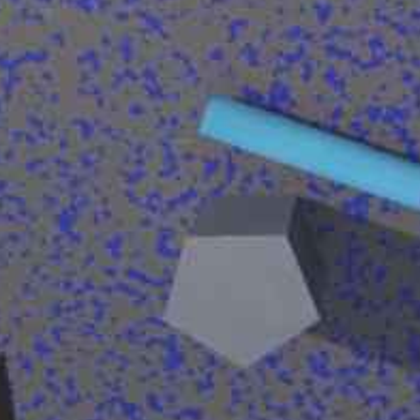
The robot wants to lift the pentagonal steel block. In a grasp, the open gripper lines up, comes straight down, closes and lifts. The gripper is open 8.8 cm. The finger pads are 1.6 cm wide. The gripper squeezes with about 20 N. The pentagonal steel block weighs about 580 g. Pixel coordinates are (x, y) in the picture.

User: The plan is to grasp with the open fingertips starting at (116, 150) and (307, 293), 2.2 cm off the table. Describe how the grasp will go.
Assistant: A finger hits the pentagonal steel block on the way in.
